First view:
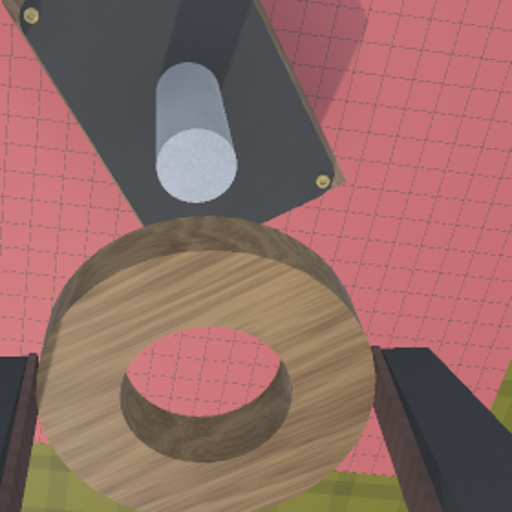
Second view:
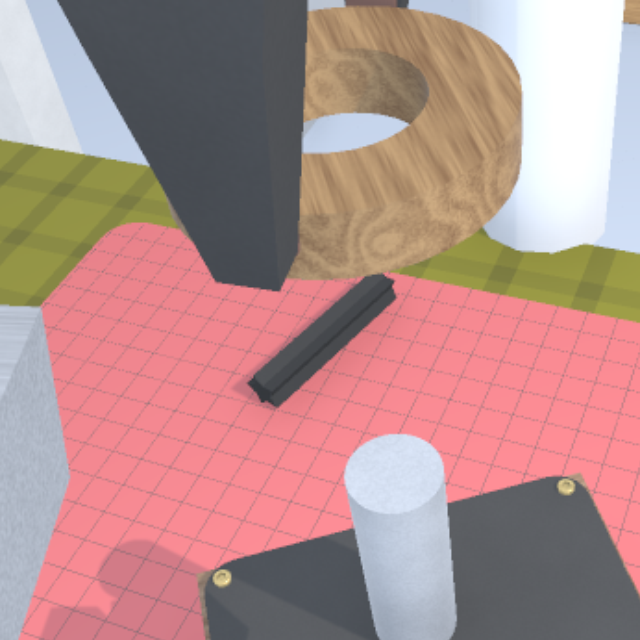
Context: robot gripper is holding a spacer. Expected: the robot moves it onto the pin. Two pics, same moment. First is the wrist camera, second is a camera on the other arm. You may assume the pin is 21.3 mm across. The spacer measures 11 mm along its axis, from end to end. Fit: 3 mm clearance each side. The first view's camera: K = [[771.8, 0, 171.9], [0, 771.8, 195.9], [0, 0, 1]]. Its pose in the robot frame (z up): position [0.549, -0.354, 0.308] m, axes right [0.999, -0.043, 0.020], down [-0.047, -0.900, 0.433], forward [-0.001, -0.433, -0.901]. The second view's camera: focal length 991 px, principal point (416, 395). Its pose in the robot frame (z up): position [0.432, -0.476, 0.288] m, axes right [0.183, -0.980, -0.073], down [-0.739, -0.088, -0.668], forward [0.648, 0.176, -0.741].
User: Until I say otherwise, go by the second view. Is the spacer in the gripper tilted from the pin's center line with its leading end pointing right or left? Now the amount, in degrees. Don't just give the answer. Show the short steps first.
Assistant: Leading end at (343, 163)
10 mm back along its center line: (334, 104)
If it were straight, that would be at (334, 104)
The difference has a component of 0.0 px left
At about 6.98 px/mm, that's 0.0 / 6.98 = 0.0 mm
Its back end leans asin(0.0 / 10) = 0° that way
Final answer: 0°
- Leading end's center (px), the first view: (202, 354)
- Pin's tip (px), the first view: (196, 166)
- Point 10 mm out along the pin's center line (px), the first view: (198, 182)
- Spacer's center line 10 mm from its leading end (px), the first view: (205, 393)
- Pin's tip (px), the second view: (394, 472)
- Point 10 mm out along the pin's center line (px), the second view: (389, 442)
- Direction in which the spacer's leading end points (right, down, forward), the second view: [0.07, 0.67, 0.74]
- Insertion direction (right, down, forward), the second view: [0.07, 0.67, 0.74]
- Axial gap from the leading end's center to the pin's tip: 80.1 mm
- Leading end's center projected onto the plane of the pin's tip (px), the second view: (391, 483)
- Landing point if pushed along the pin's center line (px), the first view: (185, 167)
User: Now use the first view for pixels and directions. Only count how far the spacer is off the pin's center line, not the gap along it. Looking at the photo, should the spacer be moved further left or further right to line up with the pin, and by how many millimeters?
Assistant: Further right, 2.9 mm
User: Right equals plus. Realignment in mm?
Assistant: 2.9 mm
